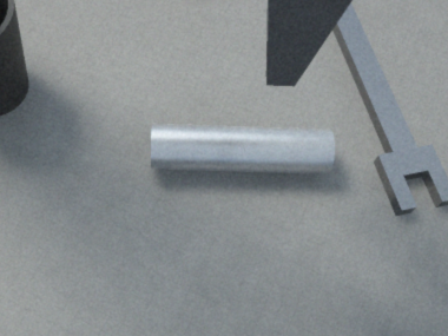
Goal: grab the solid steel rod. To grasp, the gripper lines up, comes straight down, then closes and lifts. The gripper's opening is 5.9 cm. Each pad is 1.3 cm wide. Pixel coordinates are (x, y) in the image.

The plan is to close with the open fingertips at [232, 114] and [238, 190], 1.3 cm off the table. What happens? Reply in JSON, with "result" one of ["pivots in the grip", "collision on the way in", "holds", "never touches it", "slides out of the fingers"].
{"result": "holds"}
